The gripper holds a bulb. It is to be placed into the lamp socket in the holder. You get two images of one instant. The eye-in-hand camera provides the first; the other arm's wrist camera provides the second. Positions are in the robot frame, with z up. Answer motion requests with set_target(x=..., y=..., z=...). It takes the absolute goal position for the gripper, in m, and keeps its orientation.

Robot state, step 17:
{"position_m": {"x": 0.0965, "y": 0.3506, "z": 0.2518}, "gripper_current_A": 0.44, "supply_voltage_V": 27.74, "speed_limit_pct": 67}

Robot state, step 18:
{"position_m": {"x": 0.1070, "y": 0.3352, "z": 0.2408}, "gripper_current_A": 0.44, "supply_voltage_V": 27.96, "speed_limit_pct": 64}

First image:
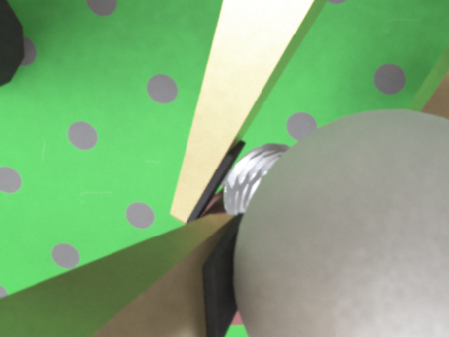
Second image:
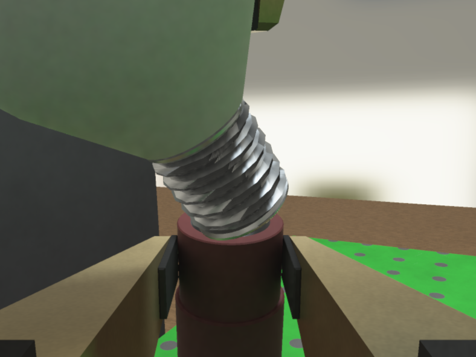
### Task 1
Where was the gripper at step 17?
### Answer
{"x": 0.0965, "y": 0.3506, "z": 0.2518}
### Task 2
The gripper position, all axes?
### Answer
{"x": 0.1070, "y": 0.3352, "z": 0.2408}
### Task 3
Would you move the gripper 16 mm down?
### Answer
set_target(x=0.1070, y=0.3352, z=0.2248)
